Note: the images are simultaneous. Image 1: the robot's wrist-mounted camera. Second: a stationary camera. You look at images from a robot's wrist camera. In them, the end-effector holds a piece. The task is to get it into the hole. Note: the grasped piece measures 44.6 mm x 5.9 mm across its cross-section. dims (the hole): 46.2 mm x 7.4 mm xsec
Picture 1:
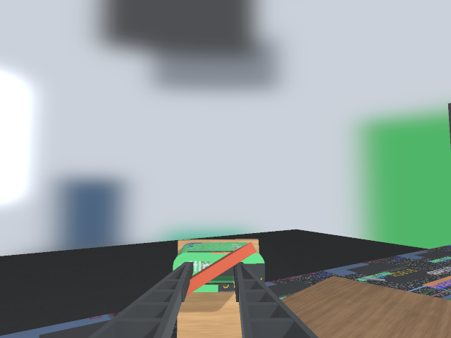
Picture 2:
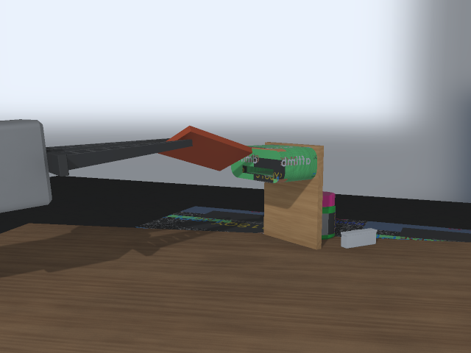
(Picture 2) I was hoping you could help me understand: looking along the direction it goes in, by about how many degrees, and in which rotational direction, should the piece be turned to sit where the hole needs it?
29° clockwise
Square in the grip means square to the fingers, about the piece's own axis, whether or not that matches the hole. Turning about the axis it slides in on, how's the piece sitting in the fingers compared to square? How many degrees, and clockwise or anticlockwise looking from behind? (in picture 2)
31 degrees anticlockwise
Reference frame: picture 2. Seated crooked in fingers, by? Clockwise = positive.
-31°
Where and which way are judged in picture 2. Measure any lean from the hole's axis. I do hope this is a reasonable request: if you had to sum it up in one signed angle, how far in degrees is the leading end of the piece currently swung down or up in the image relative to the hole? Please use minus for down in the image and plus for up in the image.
-15°
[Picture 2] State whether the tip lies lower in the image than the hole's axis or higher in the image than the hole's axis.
higher
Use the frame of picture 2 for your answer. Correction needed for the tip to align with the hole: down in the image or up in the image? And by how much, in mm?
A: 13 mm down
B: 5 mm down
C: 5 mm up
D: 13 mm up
A
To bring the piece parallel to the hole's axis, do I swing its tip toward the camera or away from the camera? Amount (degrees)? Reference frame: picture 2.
toward, 9°
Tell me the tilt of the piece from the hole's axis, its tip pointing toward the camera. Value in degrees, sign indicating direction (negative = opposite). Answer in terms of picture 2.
-9
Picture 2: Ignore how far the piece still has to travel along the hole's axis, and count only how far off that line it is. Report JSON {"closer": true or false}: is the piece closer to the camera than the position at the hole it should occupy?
{"closer": false}
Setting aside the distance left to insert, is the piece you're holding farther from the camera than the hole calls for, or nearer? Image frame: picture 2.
Farther
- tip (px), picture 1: (205, 272)
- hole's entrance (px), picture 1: (224, 280)
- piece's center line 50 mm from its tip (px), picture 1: (213, 269)
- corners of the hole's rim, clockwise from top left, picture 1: (197, 275), (252, 275), (252, 284), (197, 285)
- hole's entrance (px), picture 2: (257, 171)
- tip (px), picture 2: (235, 159)
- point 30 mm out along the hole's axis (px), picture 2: (232, 173)
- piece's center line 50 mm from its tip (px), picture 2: (197, 147)
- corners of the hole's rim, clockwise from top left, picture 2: (242, 165), (273, 169), (273, 177), (242, 172)
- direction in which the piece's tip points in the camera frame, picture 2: [0.68, 0.20, 0.70]
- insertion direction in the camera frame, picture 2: [0.80, -0.07, 0.60]
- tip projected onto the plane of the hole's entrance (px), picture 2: (247, 158)
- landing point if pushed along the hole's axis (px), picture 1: (206, 267)
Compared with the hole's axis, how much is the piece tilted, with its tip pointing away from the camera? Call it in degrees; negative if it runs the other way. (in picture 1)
16
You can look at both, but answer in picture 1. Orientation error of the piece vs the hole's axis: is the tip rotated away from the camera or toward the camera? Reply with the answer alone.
away
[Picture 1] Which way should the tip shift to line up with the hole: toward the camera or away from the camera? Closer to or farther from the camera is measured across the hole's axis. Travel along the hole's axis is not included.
away
